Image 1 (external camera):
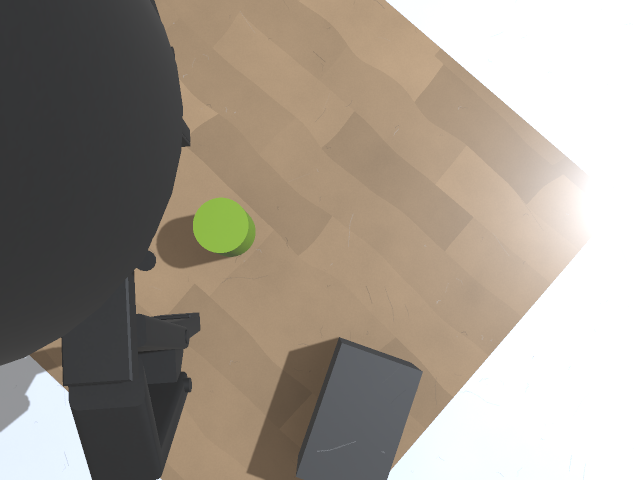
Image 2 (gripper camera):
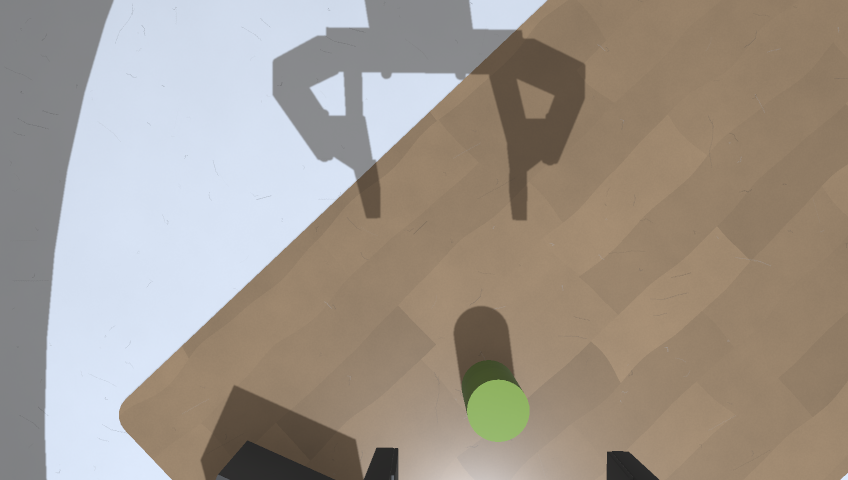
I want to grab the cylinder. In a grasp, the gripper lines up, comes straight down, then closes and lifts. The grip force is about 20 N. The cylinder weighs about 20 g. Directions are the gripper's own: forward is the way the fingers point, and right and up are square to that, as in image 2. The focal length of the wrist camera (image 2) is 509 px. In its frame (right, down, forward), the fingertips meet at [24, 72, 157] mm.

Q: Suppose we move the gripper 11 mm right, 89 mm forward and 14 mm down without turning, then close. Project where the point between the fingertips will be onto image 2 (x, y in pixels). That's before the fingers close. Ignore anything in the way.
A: [496, 414]

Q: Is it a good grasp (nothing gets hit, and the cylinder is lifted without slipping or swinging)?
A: Yes

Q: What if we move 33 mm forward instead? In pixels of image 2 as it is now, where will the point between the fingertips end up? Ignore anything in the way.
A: [489, 430]
